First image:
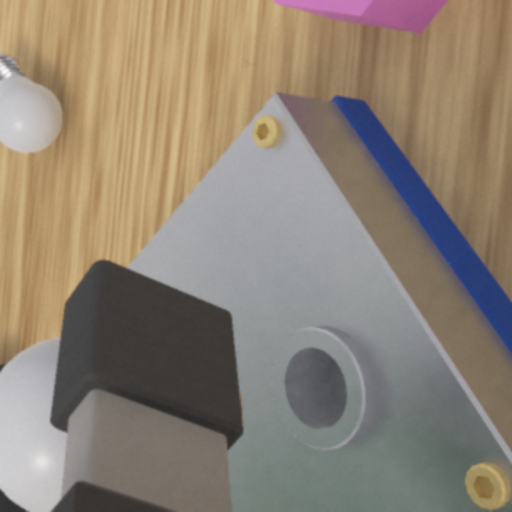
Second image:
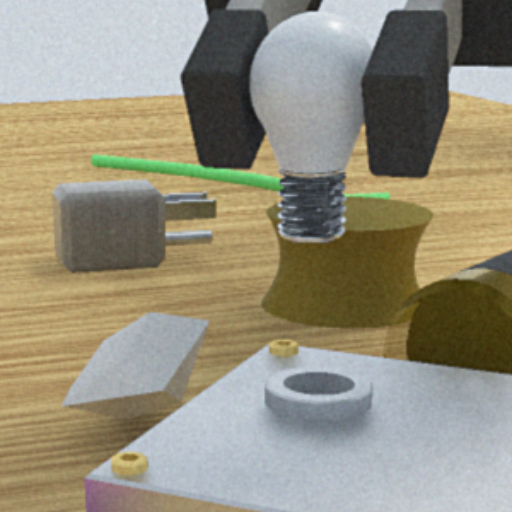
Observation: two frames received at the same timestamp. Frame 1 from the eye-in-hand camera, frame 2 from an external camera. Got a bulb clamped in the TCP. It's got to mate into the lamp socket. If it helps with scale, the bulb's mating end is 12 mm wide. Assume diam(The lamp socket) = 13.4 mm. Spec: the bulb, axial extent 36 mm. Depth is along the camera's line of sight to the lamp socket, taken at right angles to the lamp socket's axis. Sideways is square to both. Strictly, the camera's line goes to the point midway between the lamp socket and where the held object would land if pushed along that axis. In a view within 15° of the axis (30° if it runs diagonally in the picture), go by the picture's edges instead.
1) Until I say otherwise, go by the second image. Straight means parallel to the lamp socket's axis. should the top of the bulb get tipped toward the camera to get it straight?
no
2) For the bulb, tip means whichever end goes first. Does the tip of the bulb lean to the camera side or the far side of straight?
It leans to the far side, by 3°.
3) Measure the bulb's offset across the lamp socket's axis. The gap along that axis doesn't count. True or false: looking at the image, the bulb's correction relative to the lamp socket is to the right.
True
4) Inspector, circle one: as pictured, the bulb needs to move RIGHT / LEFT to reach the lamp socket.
Right
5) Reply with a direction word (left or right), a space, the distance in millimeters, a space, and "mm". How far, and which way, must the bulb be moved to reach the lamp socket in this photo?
right 2.6 mm
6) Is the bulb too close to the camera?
No.
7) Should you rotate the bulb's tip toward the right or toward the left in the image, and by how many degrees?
Toward the left, 2°
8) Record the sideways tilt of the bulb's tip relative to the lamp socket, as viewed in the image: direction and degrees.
Right, 2°
